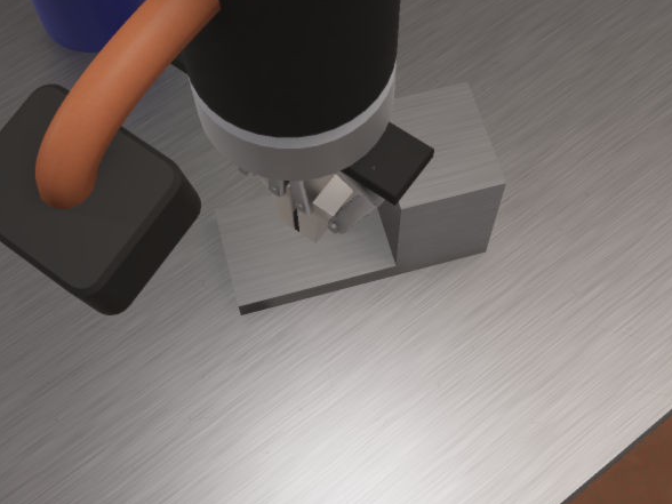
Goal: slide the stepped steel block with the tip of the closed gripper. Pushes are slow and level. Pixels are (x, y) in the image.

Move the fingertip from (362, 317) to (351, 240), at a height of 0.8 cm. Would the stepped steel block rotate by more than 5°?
Yes.
